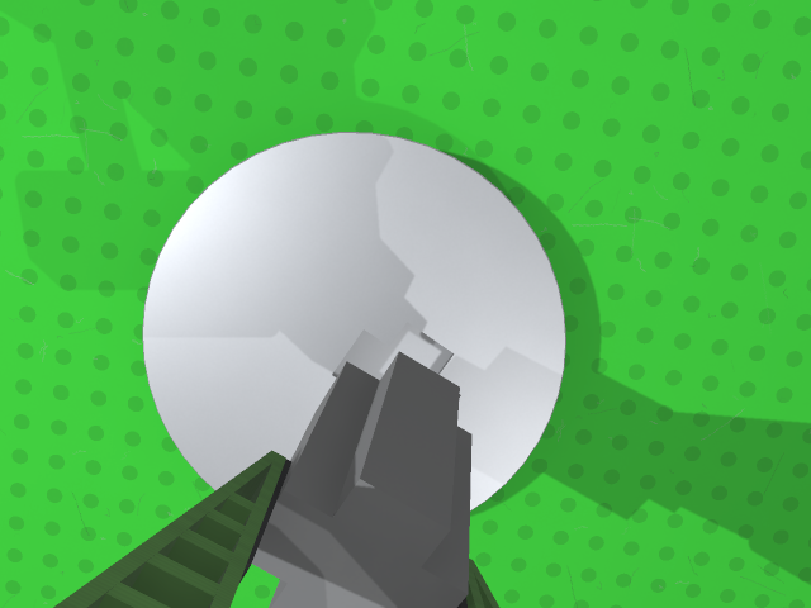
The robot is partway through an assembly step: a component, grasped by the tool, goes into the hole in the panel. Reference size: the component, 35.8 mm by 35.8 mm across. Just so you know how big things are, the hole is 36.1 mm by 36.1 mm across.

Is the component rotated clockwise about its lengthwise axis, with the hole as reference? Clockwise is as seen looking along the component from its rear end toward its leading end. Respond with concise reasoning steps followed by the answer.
Across its leading end, its midline runs from [330, 387] to [453, 458]
Matched to the hole, that would run from [333, 383] to [450, 462]
So it's rolled about 4° anticlockwise
Final answer: No

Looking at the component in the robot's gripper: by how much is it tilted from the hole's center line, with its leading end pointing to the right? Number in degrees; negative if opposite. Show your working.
Leading end at [392, 423]
50 mm back along its center line: [353, 573]
If it were straight, that would be at [385, 534]
The difference has a component of 30.8 px to the left
At about 5.87 px/mm, that's 30.8 / 5.87 = 5.2 mm
Its rear end leans asin(5.2 / 50) = 6° that way, so its leading end points to the right
Final answer: 6

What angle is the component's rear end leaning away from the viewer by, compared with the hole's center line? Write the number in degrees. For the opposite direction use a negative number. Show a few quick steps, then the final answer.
If it were straight, the component would be seen about 22° from end-on
It's seen about 32° from end-on
Its rear end leans 32 - 22 = 10° away from the viewer, so its leading end points toward the viewer
Final answer: 10

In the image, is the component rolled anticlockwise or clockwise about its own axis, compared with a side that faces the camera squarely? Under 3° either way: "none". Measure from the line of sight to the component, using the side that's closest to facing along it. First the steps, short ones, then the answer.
Across its leading end, its midline runs from [330, 387] to [453, 458]
Square to the camera, that would run from [323, 404] to [462, 442]
So it's rolled about 17° clockwise
Final answer: Clockwise
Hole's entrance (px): [396, 385]
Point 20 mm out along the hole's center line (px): [395, 408]
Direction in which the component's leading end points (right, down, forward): [0.12, -0.32, 0.94]
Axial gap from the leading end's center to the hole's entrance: 33.8 mm
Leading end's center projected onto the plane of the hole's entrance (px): [395, 381]
